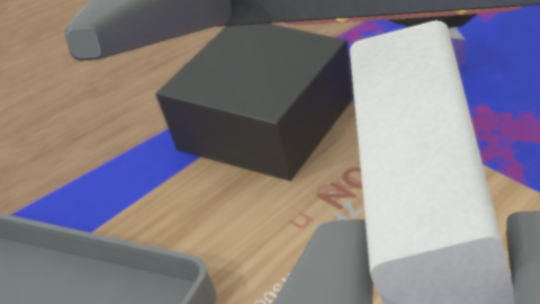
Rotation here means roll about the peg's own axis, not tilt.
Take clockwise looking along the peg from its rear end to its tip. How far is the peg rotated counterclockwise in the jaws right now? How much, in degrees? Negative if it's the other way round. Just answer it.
10.4
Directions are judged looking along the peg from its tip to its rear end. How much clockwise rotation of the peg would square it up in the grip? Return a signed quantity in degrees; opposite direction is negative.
-10.4
